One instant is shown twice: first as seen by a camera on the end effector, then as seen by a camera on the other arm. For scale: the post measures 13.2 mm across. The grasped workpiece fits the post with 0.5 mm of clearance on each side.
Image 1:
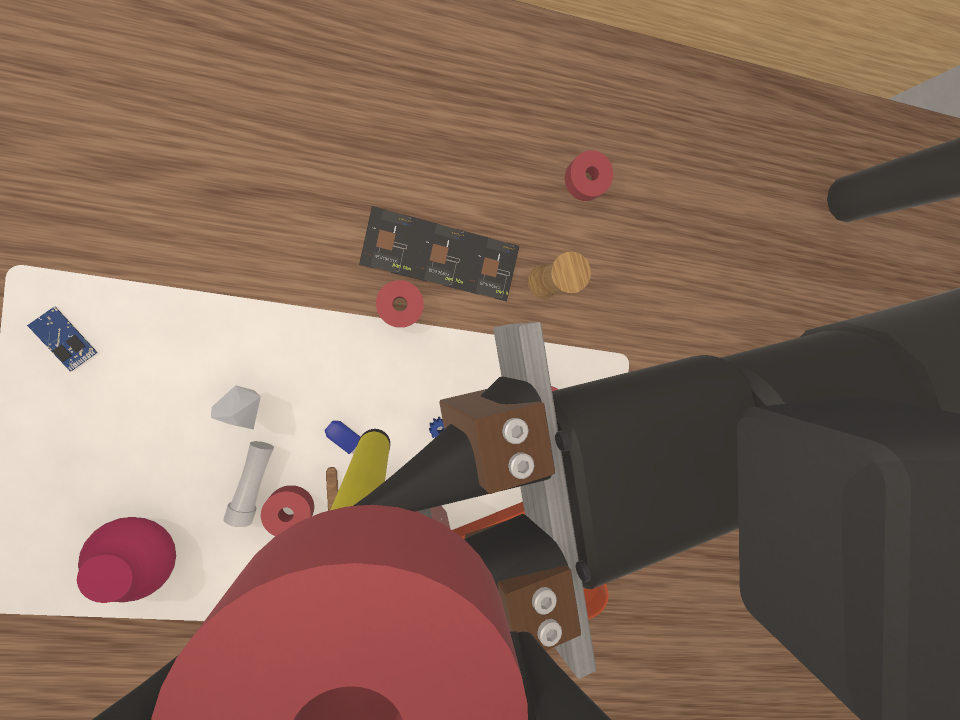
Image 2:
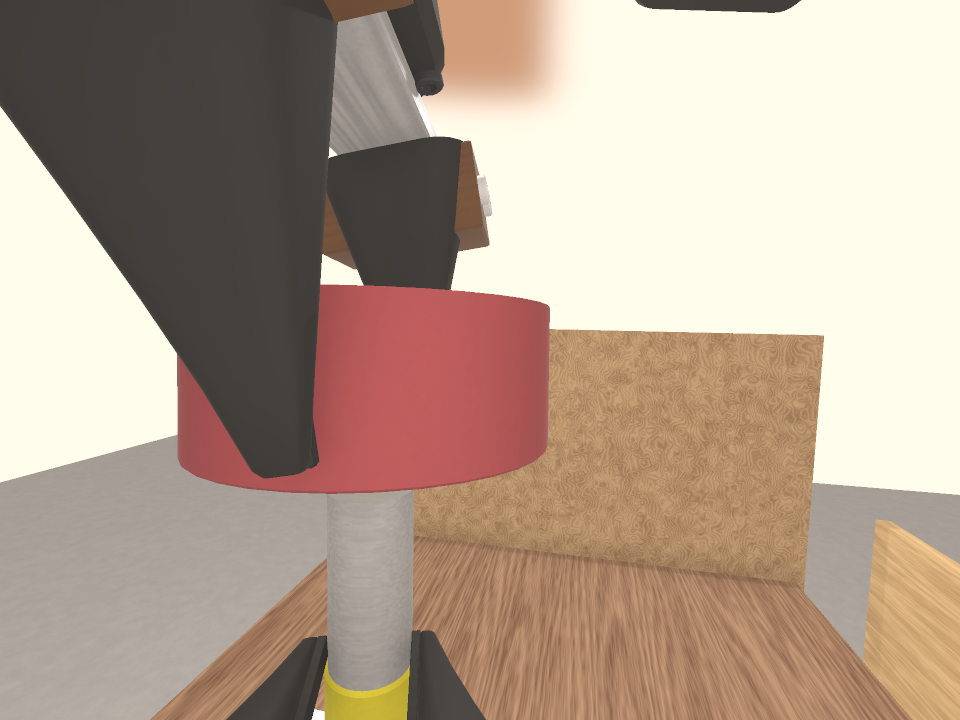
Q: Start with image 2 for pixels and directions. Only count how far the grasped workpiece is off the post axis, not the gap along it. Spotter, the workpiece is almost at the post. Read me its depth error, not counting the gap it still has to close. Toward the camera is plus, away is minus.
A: +9 mm
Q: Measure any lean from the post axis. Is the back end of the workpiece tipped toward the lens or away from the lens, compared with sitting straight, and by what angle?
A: Away from the lens, 3°
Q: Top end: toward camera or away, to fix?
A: toward
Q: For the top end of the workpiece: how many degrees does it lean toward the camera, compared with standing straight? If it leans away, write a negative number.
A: -3°
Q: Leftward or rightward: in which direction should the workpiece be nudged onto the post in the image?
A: Leftward
